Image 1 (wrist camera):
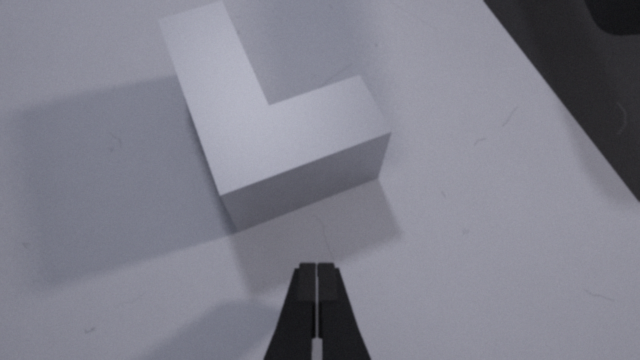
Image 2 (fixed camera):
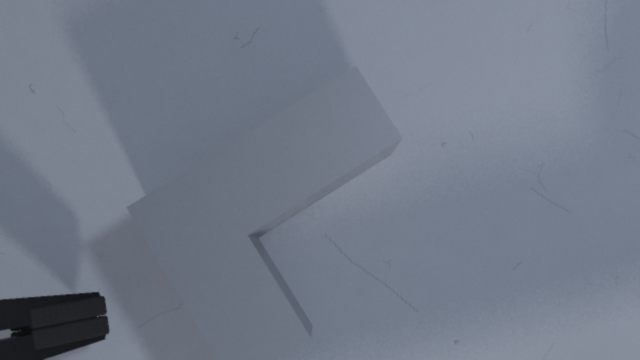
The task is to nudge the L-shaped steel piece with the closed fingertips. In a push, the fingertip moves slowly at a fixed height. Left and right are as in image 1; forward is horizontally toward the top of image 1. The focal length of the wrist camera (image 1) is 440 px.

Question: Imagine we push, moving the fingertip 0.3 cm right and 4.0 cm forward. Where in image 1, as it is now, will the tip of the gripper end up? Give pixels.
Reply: (326, 168)

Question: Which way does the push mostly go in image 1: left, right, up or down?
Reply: up

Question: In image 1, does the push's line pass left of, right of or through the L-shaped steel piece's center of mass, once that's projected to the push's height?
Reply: Right of it

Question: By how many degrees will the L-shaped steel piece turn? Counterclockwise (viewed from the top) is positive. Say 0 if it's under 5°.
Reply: 13

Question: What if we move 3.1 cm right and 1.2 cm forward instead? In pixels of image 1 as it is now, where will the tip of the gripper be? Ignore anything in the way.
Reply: (408, 243)
